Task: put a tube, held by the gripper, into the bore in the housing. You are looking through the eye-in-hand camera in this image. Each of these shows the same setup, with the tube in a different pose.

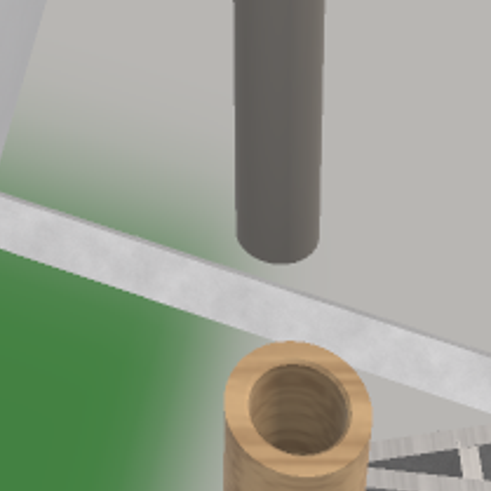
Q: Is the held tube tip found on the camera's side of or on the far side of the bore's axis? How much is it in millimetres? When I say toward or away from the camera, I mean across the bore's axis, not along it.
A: 17.9 mm to the far side
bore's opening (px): [297, 406]

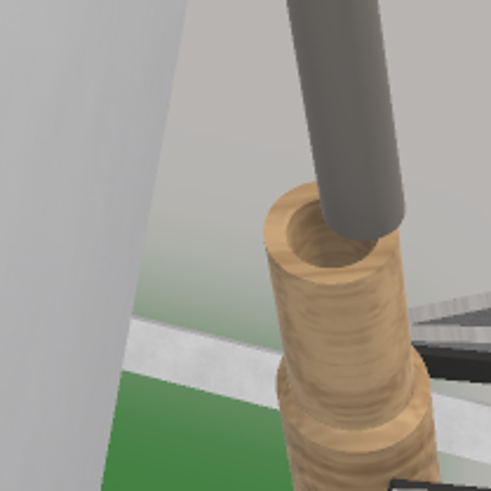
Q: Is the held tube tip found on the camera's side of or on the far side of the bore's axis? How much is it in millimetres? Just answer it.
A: 2.3 mm to the far side
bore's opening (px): [330, 229]

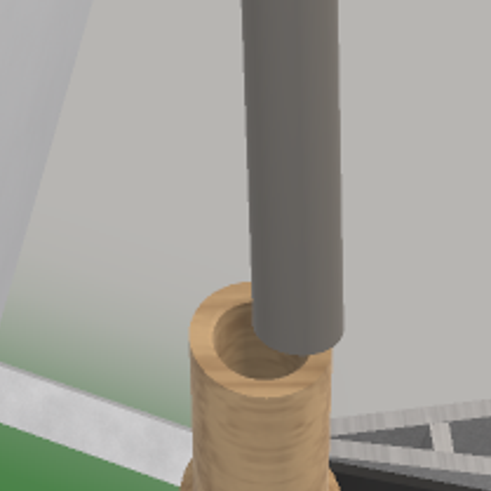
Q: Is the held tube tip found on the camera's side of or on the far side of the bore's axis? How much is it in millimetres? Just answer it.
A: 0.7 mm to the camera's side
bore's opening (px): [260, 337]

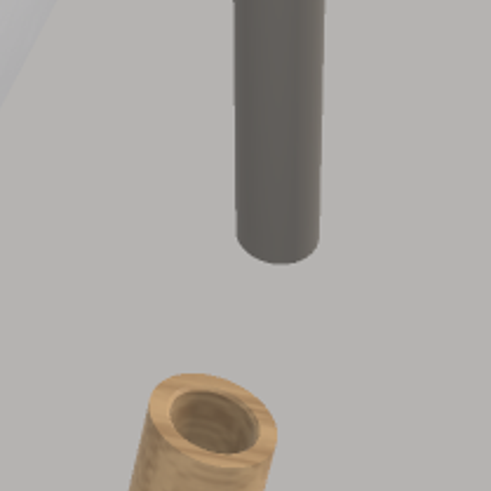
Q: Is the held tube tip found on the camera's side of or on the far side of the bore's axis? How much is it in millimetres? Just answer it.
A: 3.2 mm to the far side
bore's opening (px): [213, 418]

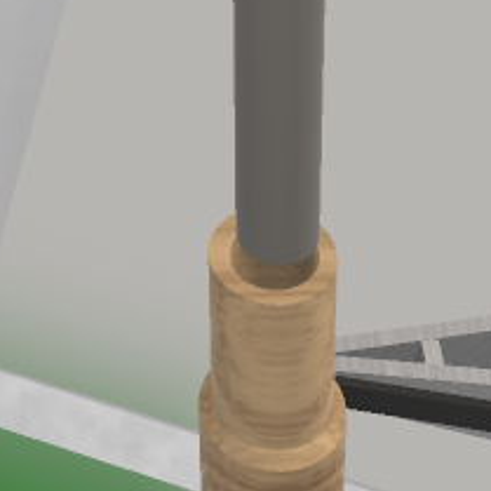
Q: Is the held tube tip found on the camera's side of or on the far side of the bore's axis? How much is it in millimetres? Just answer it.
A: 3.6 mm to the camera's side
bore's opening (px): [272, 253]

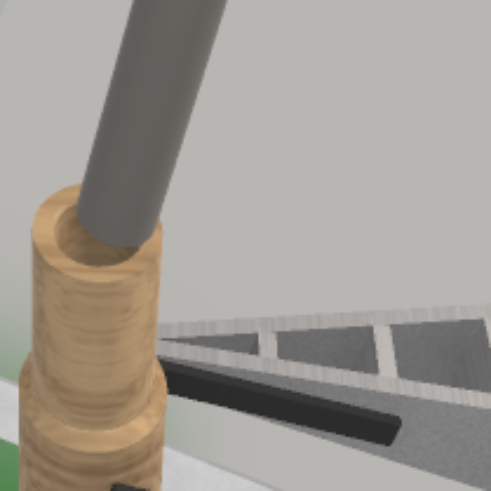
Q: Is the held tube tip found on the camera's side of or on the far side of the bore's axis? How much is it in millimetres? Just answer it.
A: 0.2 mm to the camera's side
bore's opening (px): [97, 230]

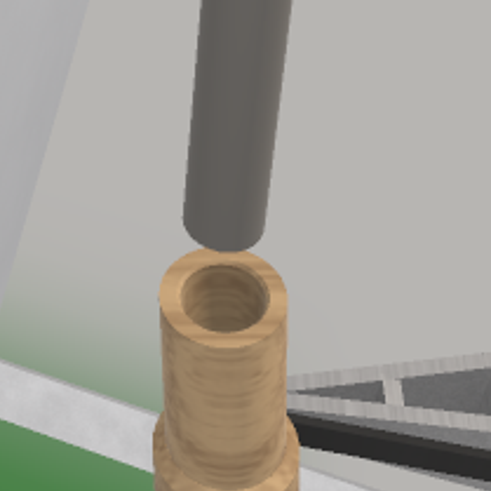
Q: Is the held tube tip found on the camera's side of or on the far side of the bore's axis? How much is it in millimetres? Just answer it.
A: 0.1 mm to the far side
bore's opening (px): [222, 295]

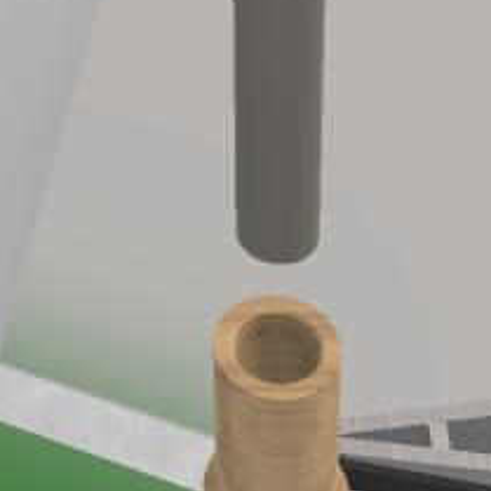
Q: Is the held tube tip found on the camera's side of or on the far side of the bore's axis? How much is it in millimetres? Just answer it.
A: 0.0 mm
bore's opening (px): [276, 345]
